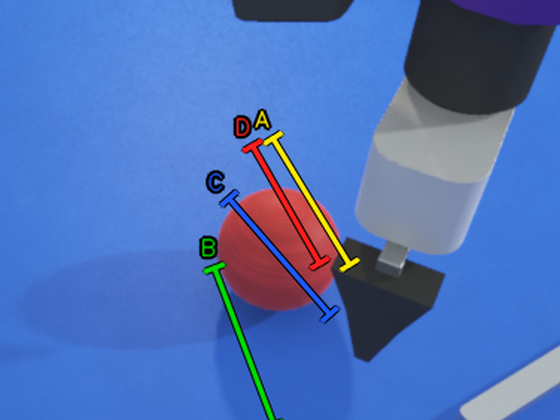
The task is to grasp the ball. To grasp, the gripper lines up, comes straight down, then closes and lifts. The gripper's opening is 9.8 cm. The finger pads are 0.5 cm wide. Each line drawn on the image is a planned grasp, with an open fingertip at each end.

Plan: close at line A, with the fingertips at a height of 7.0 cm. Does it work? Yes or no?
No
